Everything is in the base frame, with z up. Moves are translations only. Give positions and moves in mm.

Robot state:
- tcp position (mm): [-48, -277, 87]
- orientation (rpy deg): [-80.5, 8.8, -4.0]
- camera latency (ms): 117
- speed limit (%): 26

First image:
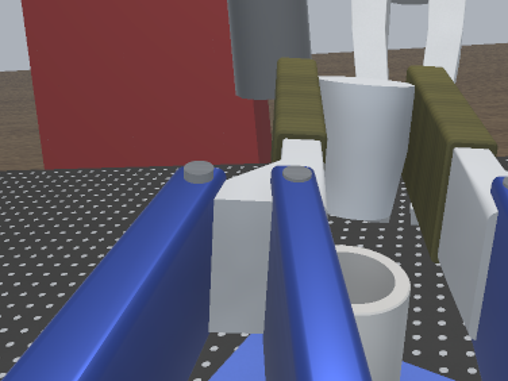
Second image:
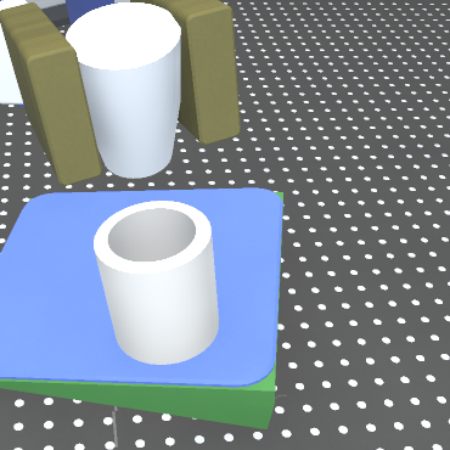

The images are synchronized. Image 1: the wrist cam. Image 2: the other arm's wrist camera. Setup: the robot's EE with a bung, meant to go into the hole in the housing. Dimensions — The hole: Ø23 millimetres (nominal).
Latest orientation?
[-80.5, 8.8, -4.0]
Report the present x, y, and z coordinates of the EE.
[-48, -277, 87]
